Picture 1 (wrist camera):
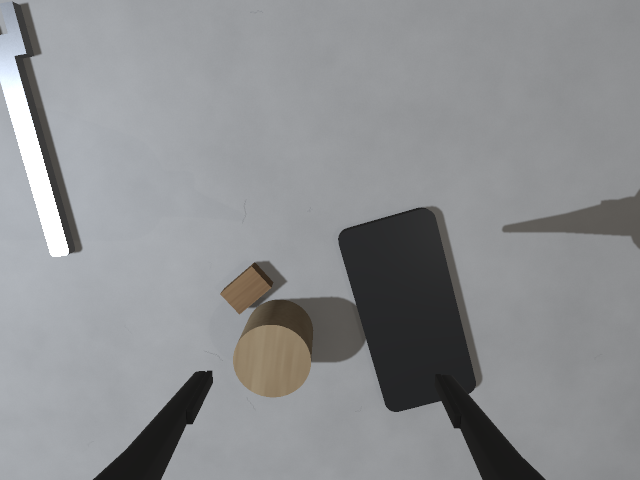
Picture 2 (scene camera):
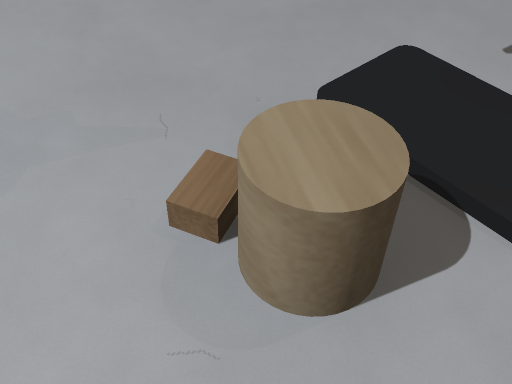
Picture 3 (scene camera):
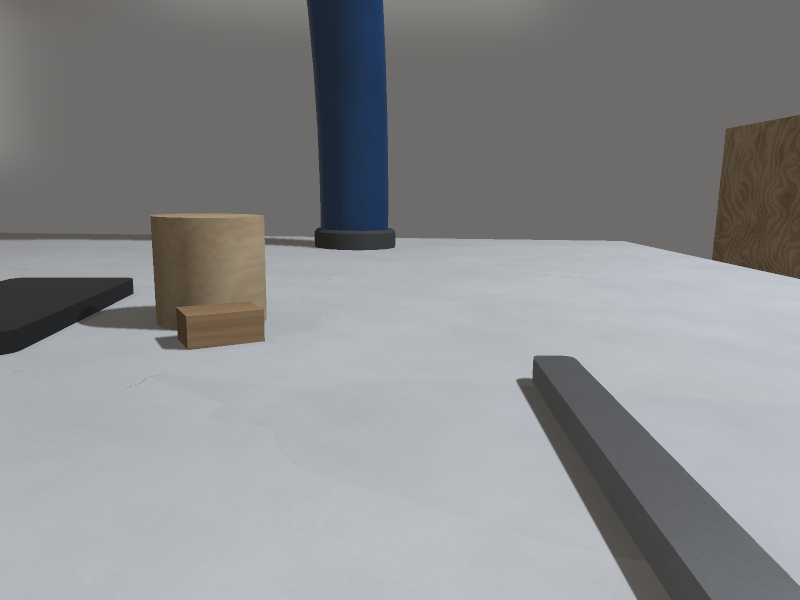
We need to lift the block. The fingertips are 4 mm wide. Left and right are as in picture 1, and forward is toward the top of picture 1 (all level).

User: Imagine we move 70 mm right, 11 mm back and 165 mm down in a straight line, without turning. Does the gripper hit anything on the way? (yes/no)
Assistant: no
